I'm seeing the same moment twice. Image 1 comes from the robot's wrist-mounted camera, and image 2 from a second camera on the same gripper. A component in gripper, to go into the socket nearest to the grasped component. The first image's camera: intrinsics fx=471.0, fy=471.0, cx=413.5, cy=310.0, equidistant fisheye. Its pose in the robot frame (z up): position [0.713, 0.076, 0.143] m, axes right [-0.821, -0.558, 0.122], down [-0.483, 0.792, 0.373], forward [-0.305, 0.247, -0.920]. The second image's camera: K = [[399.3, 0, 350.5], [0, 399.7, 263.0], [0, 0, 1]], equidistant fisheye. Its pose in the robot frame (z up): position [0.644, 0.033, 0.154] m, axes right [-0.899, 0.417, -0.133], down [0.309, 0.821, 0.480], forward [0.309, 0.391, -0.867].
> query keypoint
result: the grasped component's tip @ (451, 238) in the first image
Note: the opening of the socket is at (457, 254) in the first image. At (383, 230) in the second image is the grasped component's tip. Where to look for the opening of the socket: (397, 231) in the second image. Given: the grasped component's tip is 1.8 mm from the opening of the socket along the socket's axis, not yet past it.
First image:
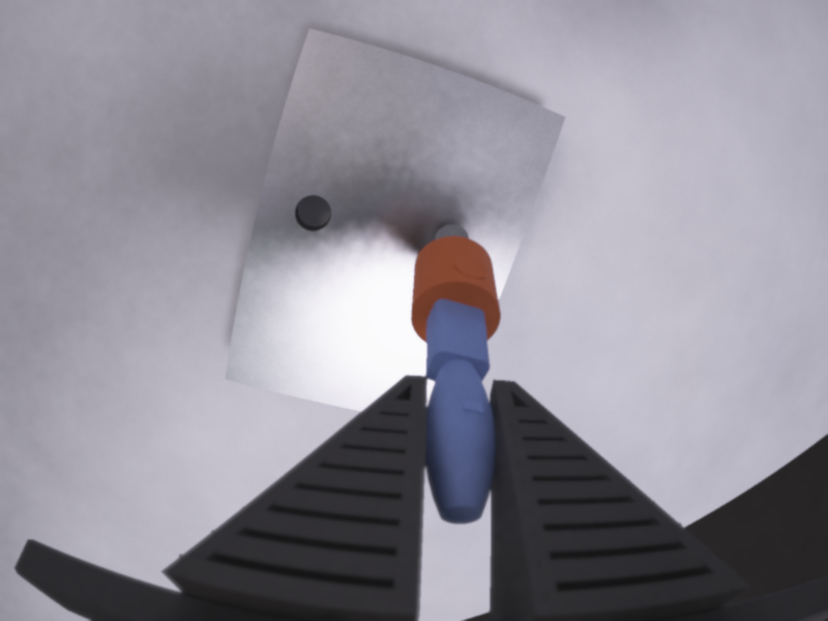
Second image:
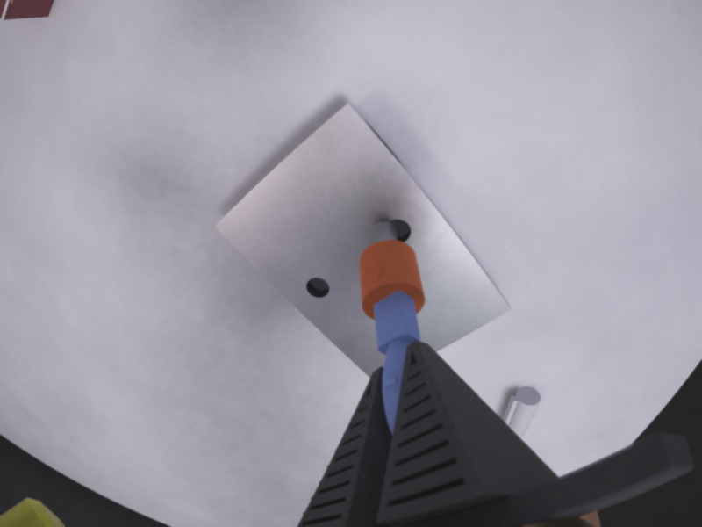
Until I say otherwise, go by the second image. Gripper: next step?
Tilt the component's tail end 10° left and 16° towards the camera, pivoting on its tip. Move the component 5 mm right. Then slide it straight in.
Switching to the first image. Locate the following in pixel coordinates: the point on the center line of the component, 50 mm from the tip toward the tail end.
(457, 369)
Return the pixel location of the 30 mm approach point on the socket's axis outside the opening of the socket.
(485, 288)
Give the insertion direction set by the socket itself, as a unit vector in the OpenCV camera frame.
[-0.12, -0.37, 0.92]
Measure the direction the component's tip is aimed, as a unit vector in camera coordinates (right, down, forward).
[0.04, -0.63, 0.78]
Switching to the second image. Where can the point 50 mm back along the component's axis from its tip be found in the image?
(399, 344)
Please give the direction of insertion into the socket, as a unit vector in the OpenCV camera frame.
[0.13, -0.48, 0.87]
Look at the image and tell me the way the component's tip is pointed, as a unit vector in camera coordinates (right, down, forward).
[-0.04, -0.71, 0.70]
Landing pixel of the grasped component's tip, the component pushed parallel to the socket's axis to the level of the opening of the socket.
(383, 229)
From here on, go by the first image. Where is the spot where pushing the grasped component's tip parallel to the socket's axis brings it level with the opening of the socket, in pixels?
(450, 237)
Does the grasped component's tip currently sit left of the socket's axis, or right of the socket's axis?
Left
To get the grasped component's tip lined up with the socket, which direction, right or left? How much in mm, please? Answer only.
Right, 2 mm
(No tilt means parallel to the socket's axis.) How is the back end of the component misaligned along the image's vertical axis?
Tilted down
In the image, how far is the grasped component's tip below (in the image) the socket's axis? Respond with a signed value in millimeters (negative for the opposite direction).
-5
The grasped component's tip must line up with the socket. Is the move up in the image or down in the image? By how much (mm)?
Down, 5 mm
